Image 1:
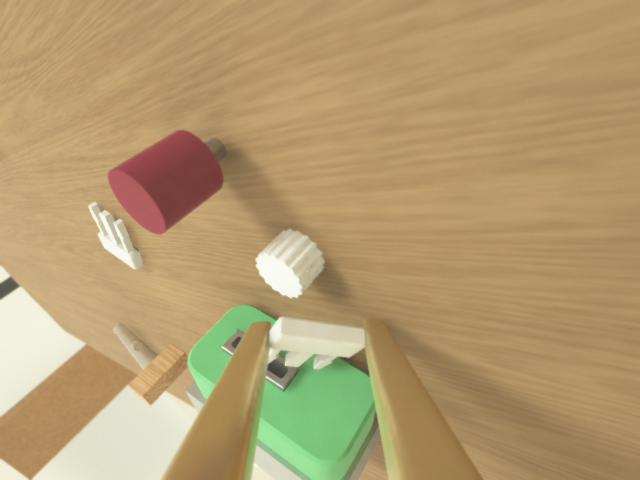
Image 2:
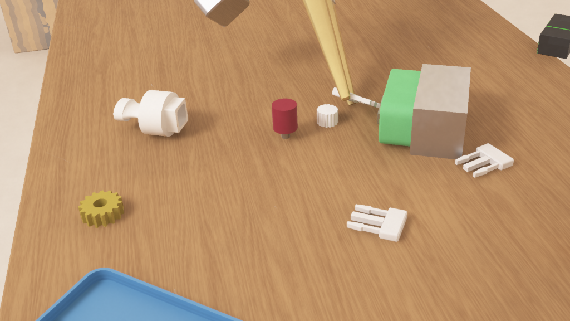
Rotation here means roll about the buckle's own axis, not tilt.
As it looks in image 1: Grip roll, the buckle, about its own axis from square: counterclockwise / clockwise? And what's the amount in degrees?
Clockwise, 2°

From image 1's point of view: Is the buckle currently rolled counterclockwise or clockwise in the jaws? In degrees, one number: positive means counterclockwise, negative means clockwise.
-2
